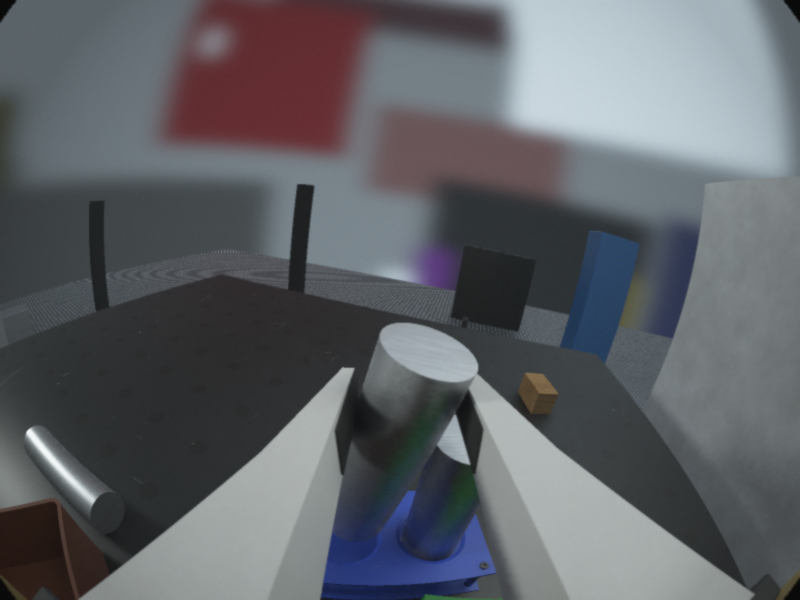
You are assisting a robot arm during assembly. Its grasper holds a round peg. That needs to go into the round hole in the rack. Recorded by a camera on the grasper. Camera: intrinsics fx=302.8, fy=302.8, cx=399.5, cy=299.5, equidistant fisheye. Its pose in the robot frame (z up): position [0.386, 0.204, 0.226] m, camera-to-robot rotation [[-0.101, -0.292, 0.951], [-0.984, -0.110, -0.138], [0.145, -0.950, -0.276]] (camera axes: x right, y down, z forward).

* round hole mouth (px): [345, 534]
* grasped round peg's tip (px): [354, 515]
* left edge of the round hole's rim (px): [312, 530]
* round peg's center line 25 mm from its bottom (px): [365, 491]
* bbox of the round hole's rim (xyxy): [312, 509, 377, 561]
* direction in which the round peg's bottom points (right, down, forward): [-0.31, 0.89, 0.33]
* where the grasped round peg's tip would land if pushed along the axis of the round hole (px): [352, 529]

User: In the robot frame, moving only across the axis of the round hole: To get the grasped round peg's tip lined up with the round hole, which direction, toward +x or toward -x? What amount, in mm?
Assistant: -x, 4 mm

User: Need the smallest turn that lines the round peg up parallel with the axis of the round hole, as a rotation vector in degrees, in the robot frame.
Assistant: [-9, 5, 0]

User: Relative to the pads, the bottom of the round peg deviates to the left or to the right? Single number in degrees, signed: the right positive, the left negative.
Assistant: -18

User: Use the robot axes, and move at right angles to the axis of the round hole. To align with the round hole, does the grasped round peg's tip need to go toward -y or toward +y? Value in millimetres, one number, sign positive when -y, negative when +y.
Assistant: -4

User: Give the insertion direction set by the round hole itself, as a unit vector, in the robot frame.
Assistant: [0.00, 0.00, -1.00]

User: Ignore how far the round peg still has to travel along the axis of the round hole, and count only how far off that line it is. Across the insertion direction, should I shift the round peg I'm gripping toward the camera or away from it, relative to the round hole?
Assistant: I should shift it toward the camera.

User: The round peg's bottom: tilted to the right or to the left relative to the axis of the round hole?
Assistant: left

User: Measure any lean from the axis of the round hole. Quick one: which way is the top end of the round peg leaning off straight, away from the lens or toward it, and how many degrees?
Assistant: Toward the lens, 5°

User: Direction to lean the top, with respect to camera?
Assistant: Away from the camera.

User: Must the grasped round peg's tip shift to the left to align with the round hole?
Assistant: yes

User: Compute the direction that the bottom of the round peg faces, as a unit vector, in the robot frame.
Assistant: [0.09, 0.16, -0.98]
